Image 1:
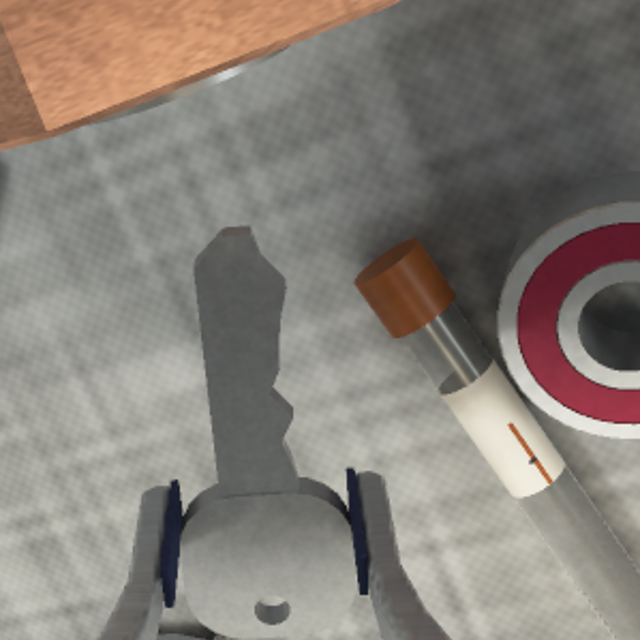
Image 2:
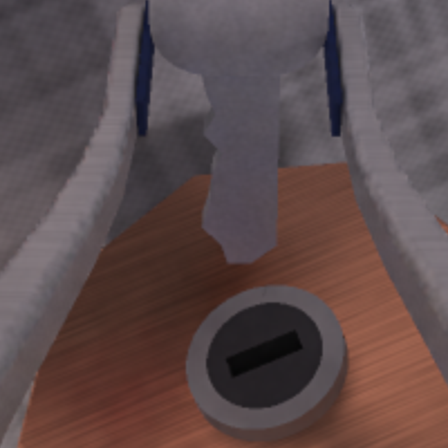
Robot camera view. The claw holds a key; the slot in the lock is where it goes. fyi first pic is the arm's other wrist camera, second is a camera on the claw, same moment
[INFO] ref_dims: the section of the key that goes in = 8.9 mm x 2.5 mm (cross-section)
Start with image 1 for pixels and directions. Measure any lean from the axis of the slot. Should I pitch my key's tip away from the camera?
Yes.
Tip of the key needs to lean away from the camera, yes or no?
Yes
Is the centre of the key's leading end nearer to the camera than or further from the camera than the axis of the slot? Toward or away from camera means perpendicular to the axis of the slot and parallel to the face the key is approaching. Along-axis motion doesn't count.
further
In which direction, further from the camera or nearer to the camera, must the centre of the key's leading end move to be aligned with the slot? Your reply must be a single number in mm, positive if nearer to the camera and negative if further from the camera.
3.2
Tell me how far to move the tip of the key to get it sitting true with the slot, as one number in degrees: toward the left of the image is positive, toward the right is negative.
14°
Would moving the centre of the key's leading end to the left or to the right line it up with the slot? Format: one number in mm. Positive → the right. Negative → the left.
0.4
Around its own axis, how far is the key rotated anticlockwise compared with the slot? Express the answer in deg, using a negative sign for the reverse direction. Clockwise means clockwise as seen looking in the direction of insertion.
-15
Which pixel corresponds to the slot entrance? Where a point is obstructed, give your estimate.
[186, 81]
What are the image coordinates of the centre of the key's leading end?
[236, 230]
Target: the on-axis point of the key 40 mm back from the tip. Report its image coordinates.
[269, 573]
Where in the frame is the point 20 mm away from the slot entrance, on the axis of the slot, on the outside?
[261, 285]
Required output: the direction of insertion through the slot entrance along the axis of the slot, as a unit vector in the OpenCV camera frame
[-0.35, -0.87, -0.36]
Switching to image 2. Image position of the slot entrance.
[264, 353]
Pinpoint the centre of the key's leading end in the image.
[238, 255]
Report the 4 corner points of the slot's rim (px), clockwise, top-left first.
[225, 358], [295, 329], [303, 349], [232, 378]
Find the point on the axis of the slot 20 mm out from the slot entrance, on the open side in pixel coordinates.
[221, 251]
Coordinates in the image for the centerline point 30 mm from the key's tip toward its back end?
[238, 57]
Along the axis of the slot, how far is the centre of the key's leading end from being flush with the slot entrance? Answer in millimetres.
15.0 mm
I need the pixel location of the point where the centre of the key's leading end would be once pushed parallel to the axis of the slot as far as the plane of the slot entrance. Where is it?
[269, 331]
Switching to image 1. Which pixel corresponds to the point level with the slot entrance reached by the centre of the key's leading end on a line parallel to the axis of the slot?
[180, 79]
